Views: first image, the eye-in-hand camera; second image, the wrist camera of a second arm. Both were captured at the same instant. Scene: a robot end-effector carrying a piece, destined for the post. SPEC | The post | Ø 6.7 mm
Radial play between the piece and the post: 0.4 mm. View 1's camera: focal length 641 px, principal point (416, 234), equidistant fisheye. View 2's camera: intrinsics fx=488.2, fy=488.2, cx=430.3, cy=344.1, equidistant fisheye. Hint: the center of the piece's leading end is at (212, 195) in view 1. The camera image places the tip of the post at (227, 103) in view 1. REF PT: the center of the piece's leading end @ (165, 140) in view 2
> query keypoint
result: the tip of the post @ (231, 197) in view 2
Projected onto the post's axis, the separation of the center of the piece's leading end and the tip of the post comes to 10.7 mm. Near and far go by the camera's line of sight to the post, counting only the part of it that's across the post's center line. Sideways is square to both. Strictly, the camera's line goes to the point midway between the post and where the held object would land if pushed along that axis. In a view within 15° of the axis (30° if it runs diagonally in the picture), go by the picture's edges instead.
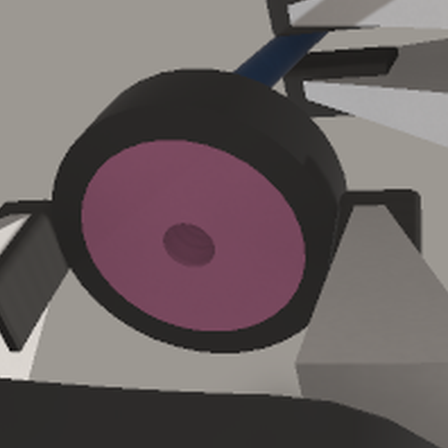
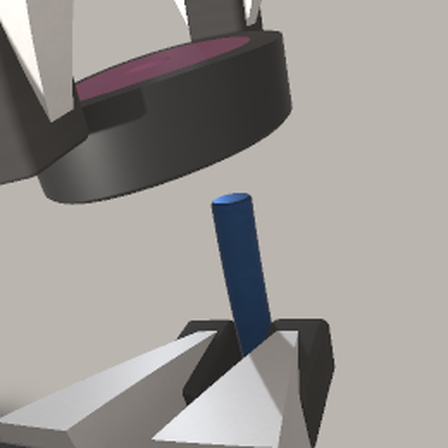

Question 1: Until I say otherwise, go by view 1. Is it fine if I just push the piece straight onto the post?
No. Tilt the piece's tail end 8° left and 8° away from the camera, pivoting on its leading end. Shift the piece 8.0 mm left and 6.9 mm toward the camera. Then push it straight on.
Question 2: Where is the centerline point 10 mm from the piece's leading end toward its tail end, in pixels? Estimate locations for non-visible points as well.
(194, 234)
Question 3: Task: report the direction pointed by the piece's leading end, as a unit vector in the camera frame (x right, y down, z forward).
[0.00, -0.58, 0.81]
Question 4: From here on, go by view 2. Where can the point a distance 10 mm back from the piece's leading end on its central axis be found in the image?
(150, 82)
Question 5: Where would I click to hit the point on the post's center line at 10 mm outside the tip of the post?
(222, 136)
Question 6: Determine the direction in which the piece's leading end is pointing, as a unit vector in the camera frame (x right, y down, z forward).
[0.02, 0.71, 0.70]
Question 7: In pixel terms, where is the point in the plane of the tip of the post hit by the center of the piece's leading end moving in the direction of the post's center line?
(175, 202)
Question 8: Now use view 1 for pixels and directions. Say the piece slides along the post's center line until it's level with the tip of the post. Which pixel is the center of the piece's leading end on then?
(240, 161)
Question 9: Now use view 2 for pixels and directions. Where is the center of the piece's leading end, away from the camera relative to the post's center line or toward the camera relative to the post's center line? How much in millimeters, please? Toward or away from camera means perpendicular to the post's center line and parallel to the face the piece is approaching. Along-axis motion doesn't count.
away, 5.3 mm
